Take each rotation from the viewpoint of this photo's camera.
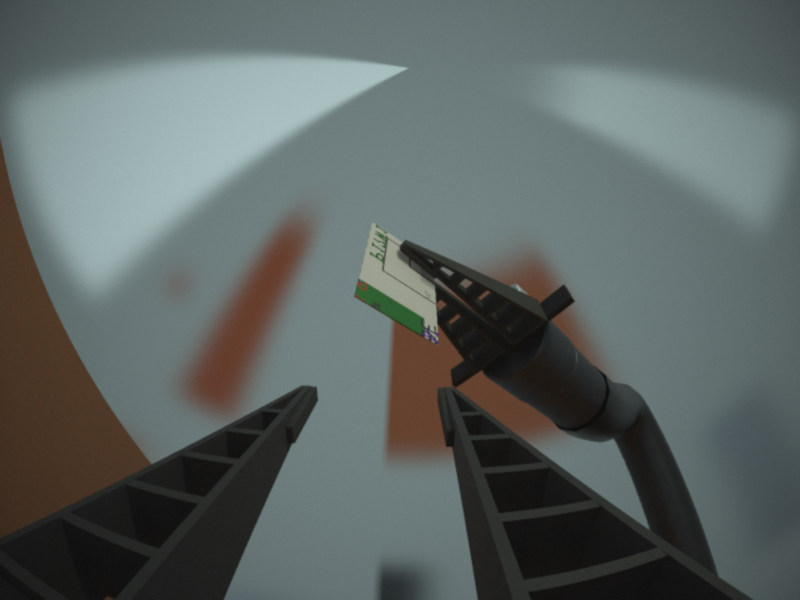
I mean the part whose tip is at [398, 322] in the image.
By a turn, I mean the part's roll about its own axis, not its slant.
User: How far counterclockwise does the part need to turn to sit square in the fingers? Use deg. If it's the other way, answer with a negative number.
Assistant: -5
